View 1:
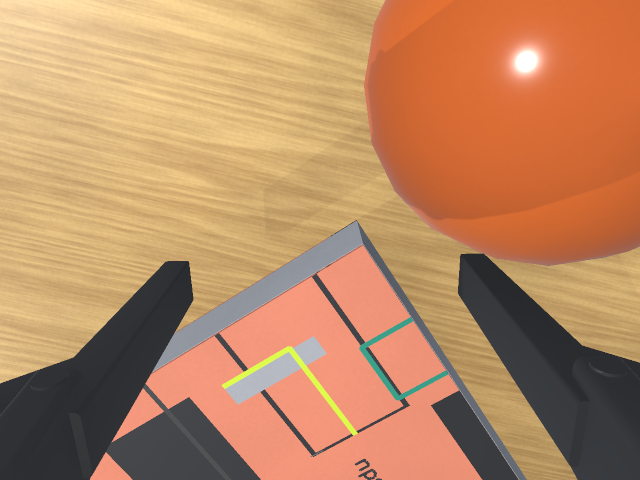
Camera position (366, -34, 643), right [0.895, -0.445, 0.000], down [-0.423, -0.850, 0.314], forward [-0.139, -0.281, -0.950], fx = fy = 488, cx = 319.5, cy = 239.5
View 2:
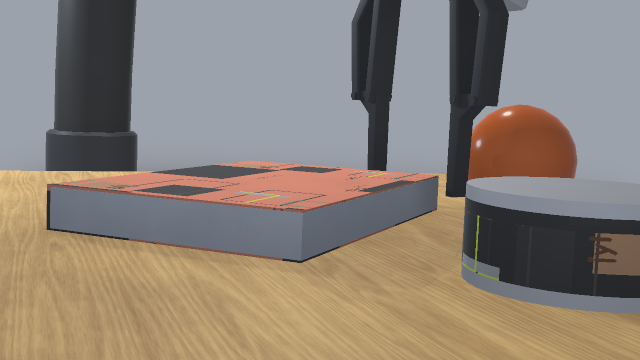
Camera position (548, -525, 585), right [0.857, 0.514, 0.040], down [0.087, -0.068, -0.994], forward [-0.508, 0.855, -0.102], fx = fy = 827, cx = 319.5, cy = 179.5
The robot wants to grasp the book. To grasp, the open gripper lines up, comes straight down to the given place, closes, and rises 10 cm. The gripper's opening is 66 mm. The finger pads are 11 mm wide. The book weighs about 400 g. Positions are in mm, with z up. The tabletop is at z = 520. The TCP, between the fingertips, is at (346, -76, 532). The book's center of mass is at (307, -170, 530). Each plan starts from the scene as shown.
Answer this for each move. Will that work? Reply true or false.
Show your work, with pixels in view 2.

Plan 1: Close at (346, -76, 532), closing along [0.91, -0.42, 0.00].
Open fingertips: (379, 182) and (452, 195)
Their height above the table: 12 mm
Way in: clear.
The fingers overlap it by 9 mm from their tips.
They meet a corner or a slope.
That's too steep for friction to hold.
Answer: false

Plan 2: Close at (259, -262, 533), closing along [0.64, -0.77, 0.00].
Open fingertips: (78, 192) and (56, 211)
Their height above the table: 13 mm
Way in: clear.
The fingers overlap it by 8 mm from their tips.
They meet a corner or a slope.
That's too steep for friction to hold.
Answer: false
